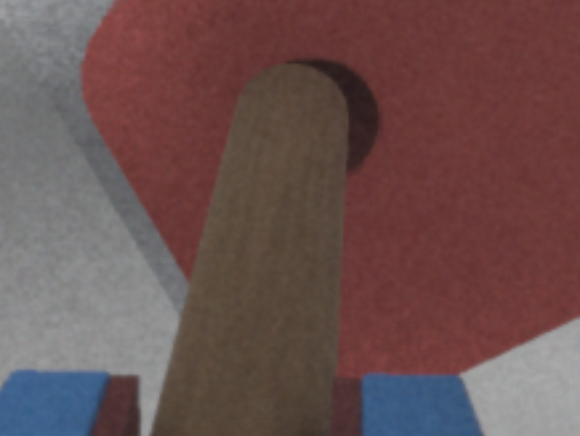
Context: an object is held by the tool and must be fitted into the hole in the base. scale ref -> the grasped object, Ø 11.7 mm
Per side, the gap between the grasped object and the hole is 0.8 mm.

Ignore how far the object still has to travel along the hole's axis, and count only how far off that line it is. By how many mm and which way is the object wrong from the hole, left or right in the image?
2 mm left
